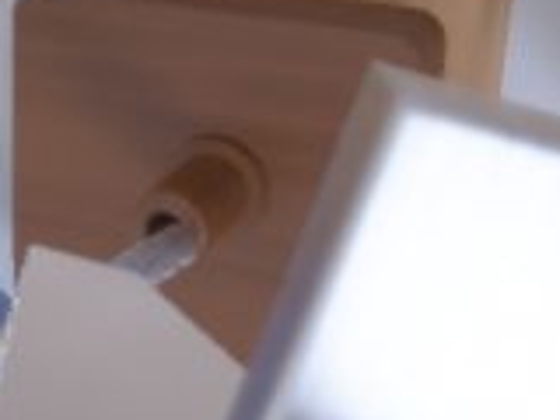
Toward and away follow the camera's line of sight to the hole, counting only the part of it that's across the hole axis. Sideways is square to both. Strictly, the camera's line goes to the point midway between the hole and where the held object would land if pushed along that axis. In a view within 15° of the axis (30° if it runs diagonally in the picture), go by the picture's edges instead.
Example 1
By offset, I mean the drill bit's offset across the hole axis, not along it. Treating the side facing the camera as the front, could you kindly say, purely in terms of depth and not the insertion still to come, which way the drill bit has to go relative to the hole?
Toward the back
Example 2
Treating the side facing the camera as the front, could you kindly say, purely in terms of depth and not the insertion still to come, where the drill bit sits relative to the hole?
In front of it
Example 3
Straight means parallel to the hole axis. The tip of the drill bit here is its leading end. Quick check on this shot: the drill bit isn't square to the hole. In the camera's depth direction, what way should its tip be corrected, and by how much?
Toward the camera, 9°
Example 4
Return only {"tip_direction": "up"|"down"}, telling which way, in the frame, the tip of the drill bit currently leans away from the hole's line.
{"tip_direction": "down"}
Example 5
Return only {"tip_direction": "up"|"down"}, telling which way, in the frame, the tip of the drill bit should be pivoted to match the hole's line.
{"tip_direction": "up"}
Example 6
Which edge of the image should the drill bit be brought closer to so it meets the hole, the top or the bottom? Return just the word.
top
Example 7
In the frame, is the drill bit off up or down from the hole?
down
